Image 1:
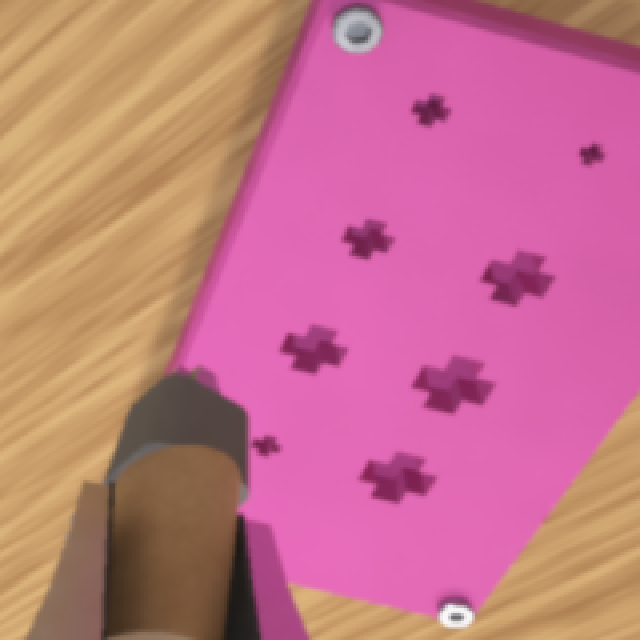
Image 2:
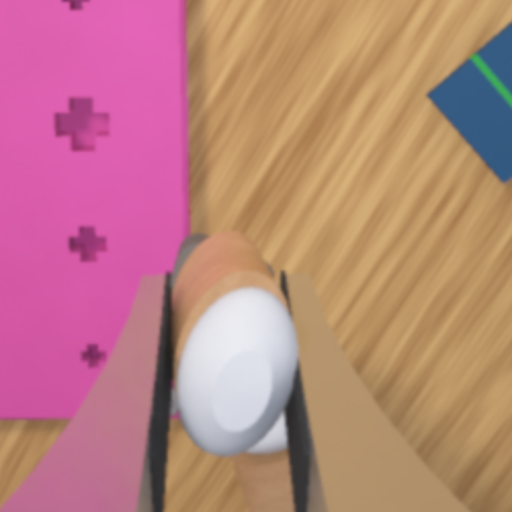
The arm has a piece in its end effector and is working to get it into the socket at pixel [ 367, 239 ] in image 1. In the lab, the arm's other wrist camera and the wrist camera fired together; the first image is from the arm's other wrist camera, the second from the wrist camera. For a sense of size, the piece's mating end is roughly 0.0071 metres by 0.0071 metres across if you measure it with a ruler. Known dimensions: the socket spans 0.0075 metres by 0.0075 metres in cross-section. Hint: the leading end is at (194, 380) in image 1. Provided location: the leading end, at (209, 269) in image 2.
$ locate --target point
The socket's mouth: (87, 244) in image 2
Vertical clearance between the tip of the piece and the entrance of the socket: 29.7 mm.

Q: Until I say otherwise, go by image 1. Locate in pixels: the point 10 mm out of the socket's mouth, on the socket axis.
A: (375, 284)
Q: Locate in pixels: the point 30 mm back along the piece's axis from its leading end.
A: (152, 615)
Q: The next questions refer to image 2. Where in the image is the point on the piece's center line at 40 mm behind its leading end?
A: (236, 368)
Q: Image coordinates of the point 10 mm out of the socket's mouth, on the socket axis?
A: (79, 262)
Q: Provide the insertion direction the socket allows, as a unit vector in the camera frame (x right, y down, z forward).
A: [0.01, -0.22, 0.98]
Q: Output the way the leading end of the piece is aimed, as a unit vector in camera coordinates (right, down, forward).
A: [-0.07, -0.11, 0.99]
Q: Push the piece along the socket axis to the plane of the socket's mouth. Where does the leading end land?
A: (211, 211)
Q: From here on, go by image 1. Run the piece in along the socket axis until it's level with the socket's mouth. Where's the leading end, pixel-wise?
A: (200, 231)
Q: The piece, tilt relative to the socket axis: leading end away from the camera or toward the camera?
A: toward
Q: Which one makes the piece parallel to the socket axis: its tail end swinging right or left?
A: right
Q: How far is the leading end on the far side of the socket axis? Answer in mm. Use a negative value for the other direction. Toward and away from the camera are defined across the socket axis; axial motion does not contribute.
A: -3.0
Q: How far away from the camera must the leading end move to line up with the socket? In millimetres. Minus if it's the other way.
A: 3.0
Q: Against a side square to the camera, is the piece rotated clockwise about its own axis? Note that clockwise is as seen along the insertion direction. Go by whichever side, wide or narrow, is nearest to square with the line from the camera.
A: yes
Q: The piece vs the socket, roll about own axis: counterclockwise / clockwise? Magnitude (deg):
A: clockwise, 17°
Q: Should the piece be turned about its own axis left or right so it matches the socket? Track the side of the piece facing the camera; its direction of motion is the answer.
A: left
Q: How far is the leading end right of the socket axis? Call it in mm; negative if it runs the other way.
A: -25.2
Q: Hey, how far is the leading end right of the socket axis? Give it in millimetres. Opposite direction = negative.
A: -25.2
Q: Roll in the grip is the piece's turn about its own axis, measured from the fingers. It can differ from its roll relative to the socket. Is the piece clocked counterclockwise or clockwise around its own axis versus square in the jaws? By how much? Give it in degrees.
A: clockwise, 17°
